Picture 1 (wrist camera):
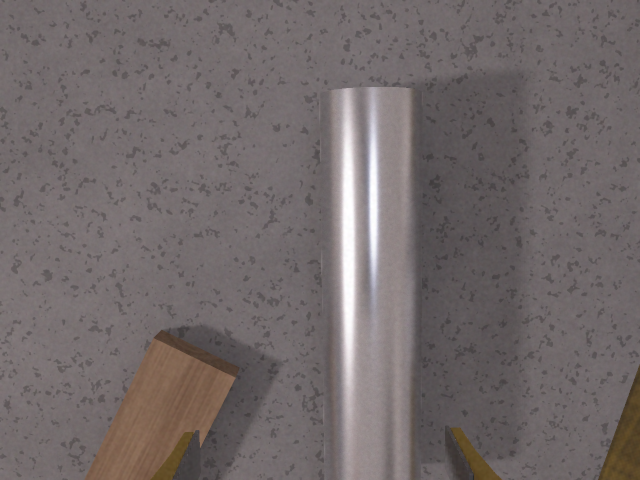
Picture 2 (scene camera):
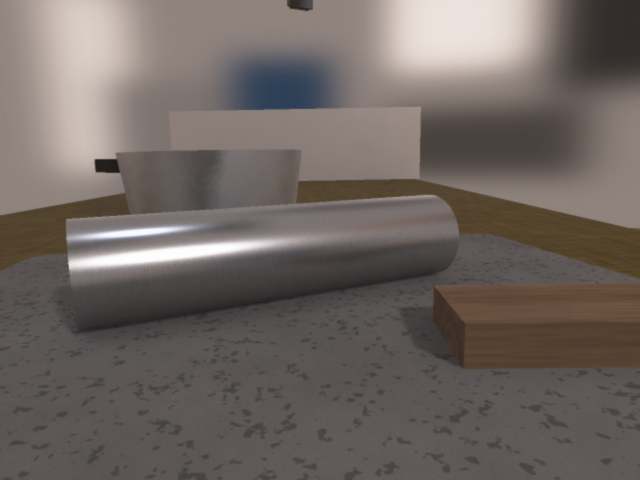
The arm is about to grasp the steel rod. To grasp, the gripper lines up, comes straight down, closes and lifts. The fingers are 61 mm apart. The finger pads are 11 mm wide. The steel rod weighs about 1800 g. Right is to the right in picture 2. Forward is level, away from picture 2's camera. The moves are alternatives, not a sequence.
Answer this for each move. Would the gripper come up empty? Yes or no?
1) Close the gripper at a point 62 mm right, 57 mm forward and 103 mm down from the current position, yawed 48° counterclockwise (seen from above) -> Yes
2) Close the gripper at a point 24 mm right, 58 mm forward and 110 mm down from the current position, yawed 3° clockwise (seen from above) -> Yes
